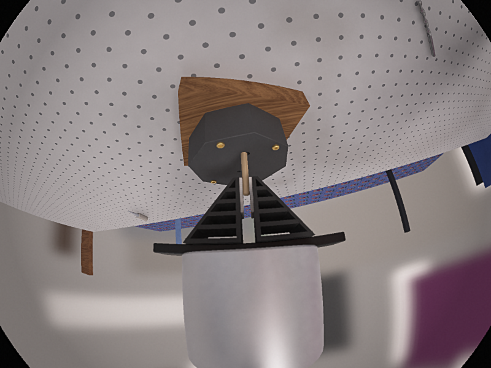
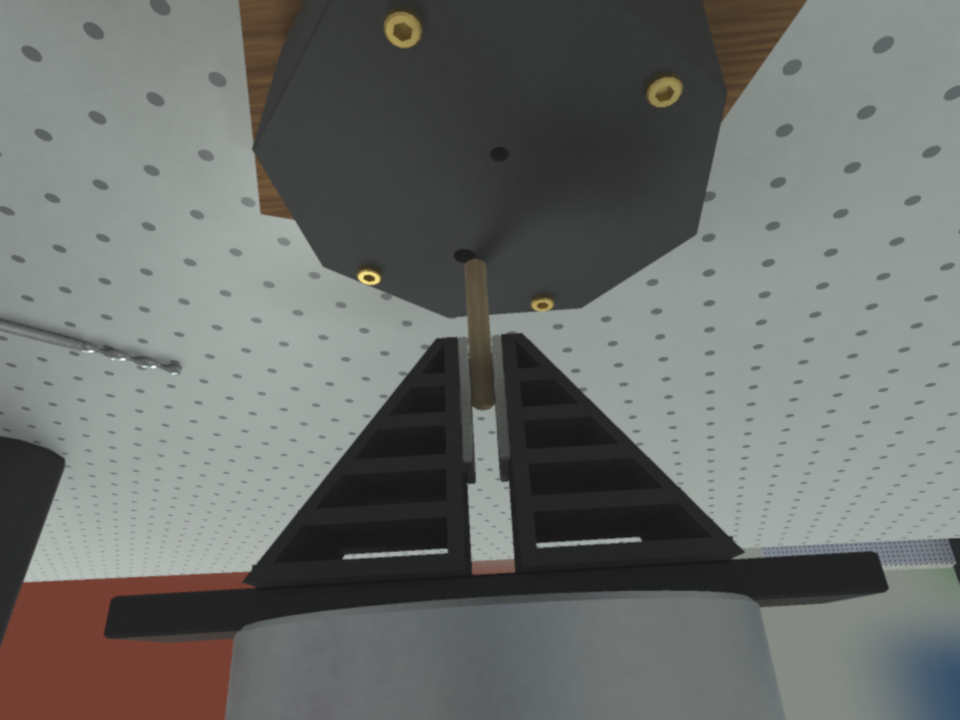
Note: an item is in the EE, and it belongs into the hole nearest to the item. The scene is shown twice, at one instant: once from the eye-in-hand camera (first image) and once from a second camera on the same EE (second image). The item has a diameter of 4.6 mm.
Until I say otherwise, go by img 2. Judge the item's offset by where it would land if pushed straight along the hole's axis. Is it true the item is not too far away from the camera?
No
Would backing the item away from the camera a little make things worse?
Yes
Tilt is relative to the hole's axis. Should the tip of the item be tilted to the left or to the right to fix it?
The tip should be tilted to the right.
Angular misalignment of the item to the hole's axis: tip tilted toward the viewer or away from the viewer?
toward
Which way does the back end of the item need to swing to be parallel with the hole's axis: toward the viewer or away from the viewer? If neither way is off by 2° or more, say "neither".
toward
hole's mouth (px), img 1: (246, 153)
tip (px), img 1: (243, 153)
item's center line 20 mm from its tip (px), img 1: (245, 176)
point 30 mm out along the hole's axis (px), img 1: (252, 190)
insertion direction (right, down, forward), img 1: [-0.13, -0.91, 0.39]
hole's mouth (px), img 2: (464, 256)
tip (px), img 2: (474, 262)
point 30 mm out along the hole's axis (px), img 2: (459, 379)
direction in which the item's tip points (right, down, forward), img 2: [-0.05, -0.89, 0.44]
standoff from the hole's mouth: 0 mm
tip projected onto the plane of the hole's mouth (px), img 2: (475, 261)
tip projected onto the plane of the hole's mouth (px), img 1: (243, 152)
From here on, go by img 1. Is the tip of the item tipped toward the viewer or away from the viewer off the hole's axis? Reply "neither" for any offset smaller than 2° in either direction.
away
